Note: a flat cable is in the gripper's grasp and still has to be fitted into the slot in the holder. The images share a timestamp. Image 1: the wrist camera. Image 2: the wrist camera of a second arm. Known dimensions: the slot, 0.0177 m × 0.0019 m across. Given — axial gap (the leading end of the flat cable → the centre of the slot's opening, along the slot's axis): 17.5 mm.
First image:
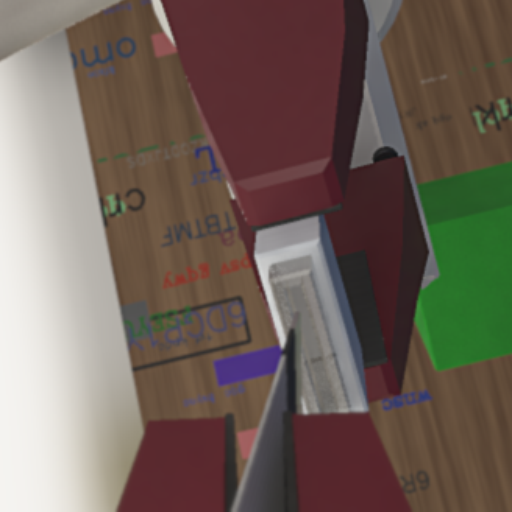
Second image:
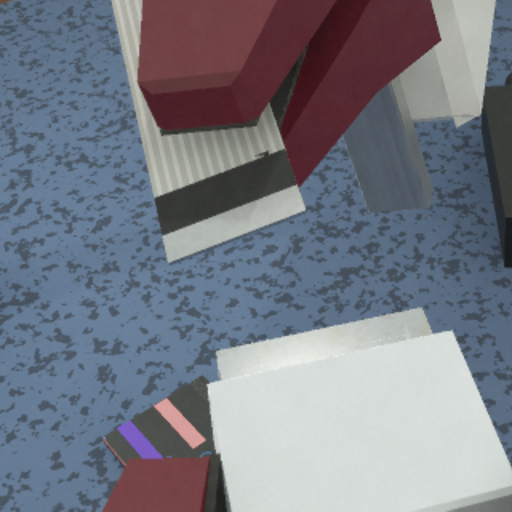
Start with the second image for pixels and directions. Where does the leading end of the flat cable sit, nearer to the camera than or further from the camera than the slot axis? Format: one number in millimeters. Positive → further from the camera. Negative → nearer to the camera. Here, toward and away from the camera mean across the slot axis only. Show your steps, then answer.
The second image: tip at x=238, y=237, slot at x=321, y=344
The first image: tip at x=299, y=384, slot at x=312, y=354
Let g be the gap along the axis, d the offset away from the second image's camera, and s the offset to the right in the second image
s ≈ -5.4 mm
In the second image it looks 14.0 mm out along the axis: 0.76 g - 0.65 d - 0.02 s = 14.0
In the first image it looks -1.5 mm across the axis (right is positive): 1.0 d + 0.09 s = -1.5
Solving: g = 17.4 mm, d = -1.0 mm
Answer: -1.0
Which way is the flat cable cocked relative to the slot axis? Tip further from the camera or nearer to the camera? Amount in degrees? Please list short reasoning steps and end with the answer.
Tip at x=238, y=237
10 mm back along its center line: x=220, y=174
If it were straight, that would be at x=223, y=181
The difference has a component of 8.4 px nearer to the camera
At about 6.43 px/mm, that's 8.4 / 6.43 = 1.3 mm
Its rear end leans asin(1.3 / 10) = 7° that way, so its tip points further from the camera
Answer: Further, 7°
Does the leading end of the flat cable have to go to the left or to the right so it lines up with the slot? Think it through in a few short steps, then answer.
Tip at x=238, y=237, slot at x=321, y=344
Gap along the axis ≈ 17.5 mm
Pushed straight in, it lands at x=267, y=354
Its miss has a component of 54.0 px to the left
Scale that way ≈ 10.01 px/mm
Offset = 54.0 / 10.01 = 5.4 mm
Answer: Right
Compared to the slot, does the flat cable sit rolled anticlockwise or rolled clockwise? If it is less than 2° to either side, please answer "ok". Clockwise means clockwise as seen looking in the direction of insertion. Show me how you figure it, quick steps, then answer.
Across its tip, its midline runs from x=170, y=263 to x=305, y=211
Matched to the slot, that would run from x=166, y=253 to x=307, y=222
So it's rolled about 14° clockwise
Answer: Clockwise
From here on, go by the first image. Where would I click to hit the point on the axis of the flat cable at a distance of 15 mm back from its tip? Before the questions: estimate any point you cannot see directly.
x=277, y=462
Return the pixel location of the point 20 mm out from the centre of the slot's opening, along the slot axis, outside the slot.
x=315, y=442
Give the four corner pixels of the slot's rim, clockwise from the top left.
x=286, y=290, x=301, y=286, x=339, y=417, x=324, y=421
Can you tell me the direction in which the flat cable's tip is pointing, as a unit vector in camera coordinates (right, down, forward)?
[0.16, -0.19, 0.97]
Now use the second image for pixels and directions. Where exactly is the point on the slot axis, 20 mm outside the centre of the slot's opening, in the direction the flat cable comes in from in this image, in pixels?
x=281, y=216
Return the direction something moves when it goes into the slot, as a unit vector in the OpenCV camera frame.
[0.28, 0.53, -0.80]
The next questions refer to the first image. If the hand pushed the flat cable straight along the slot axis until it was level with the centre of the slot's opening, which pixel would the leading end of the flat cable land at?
x=299, y=314
